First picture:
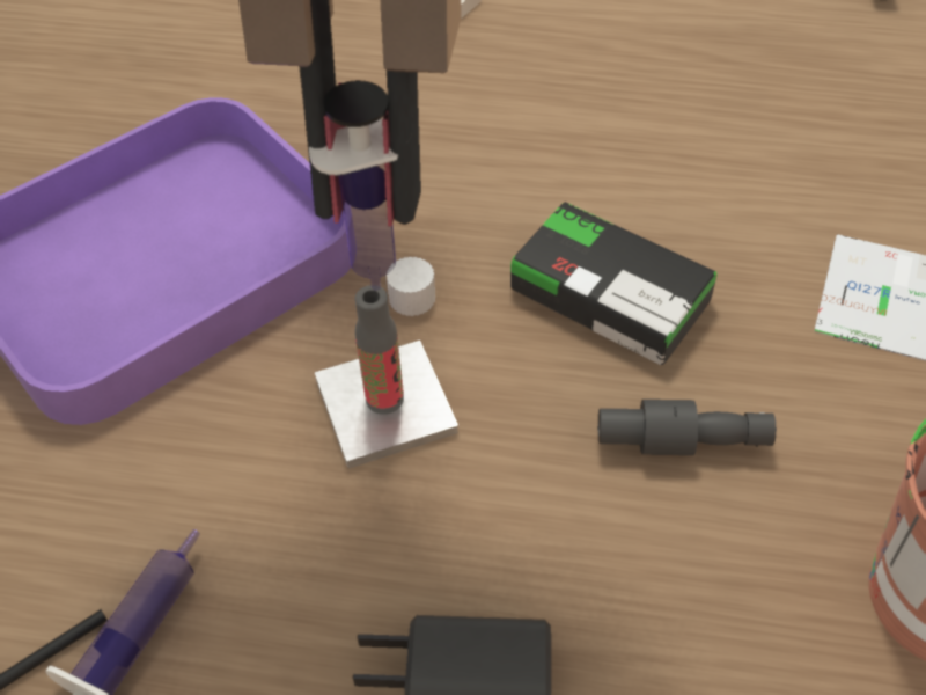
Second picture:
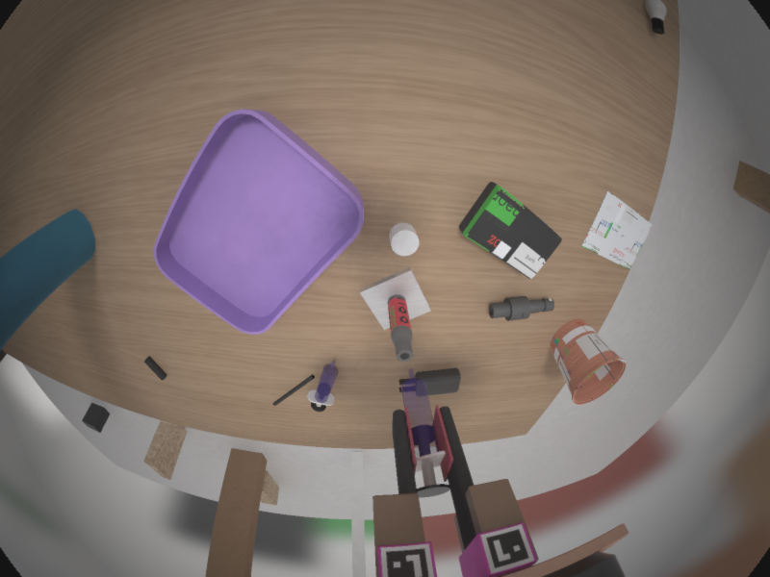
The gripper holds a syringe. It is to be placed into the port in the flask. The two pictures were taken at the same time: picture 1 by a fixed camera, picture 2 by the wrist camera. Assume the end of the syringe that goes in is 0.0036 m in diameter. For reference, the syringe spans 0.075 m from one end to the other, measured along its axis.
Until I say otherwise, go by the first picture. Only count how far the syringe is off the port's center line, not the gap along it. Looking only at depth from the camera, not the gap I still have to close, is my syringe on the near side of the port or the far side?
It's on the near side.
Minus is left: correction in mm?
-2 mm
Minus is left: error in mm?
2 mm
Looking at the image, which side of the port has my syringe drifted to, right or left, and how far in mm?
Right, 2 mm
